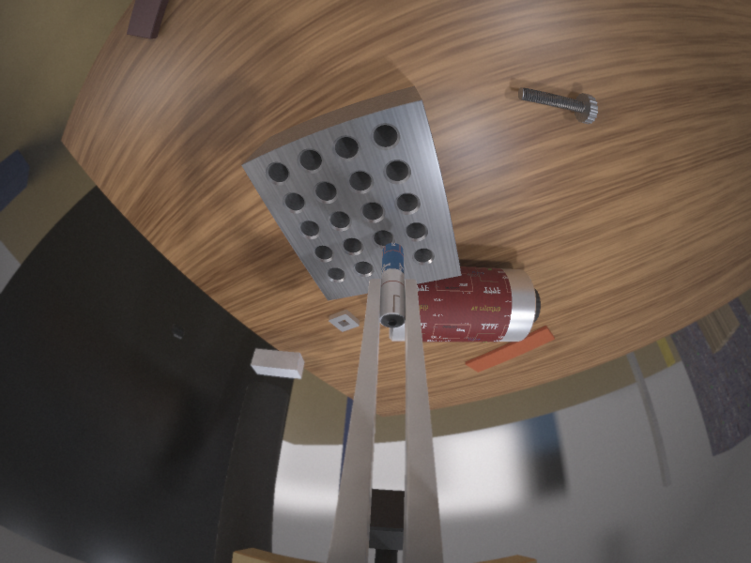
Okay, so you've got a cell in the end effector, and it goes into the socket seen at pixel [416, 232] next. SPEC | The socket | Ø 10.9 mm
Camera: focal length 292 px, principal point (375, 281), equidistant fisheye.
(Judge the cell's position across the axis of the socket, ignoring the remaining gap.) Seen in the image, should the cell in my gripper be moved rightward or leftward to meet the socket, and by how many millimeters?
Rightward, 13 mm
